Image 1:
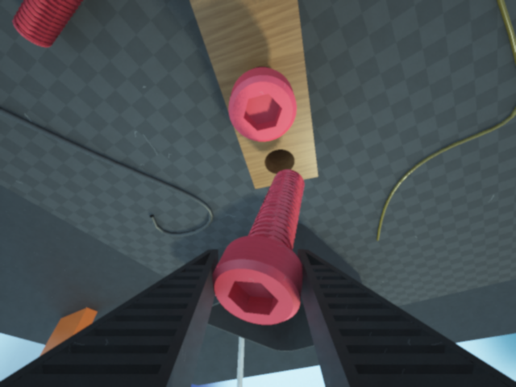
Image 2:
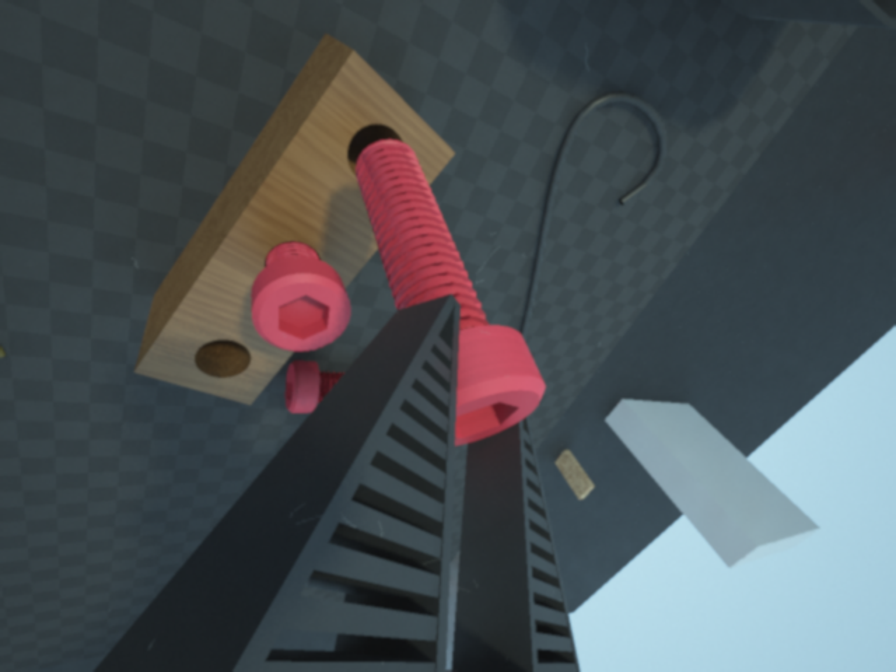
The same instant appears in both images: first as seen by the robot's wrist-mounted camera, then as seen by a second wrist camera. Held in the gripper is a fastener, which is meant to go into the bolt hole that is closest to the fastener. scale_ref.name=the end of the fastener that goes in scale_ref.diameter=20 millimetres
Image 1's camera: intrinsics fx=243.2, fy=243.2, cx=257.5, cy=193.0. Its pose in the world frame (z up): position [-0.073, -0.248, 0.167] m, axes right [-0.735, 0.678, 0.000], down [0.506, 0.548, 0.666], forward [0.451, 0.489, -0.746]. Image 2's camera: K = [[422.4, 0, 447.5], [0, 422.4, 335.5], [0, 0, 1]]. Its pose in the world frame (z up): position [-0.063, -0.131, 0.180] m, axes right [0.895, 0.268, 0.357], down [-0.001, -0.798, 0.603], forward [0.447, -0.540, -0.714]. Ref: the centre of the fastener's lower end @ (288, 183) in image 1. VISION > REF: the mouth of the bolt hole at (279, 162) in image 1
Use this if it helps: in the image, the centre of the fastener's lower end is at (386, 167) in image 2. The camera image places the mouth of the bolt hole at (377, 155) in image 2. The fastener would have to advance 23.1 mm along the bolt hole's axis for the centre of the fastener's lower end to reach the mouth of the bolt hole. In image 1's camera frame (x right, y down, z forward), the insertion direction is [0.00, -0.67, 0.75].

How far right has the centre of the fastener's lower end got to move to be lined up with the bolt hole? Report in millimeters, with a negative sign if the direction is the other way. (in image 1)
-4.1

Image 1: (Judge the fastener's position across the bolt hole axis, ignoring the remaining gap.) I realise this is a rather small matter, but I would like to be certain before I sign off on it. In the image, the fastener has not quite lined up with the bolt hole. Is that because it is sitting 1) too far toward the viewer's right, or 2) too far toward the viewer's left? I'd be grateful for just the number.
1

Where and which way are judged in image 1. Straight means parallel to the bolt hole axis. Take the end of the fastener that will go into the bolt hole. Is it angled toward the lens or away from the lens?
Away from the lens

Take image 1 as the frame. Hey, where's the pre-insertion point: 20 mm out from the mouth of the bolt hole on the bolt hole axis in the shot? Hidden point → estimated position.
(281, 180)

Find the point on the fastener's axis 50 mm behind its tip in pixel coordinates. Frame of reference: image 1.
(273, 232)

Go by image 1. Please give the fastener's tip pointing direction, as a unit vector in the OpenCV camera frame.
[0.25, -0.49, 0.84]

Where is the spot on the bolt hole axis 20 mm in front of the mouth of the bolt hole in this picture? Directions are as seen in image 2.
(392, 174)

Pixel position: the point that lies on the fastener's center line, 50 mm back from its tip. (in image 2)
(432, 292)

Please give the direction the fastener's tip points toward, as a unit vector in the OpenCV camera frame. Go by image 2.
[-0.30, -0.82, 0.49]

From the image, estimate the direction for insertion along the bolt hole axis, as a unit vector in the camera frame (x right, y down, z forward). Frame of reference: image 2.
[-0.36, -0.60, 0.71]

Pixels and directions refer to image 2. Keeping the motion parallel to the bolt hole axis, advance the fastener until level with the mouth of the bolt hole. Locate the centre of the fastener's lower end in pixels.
(369, 146)

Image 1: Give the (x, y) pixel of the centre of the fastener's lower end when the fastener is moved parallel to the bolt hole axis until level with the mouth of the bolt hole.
(285, 162)
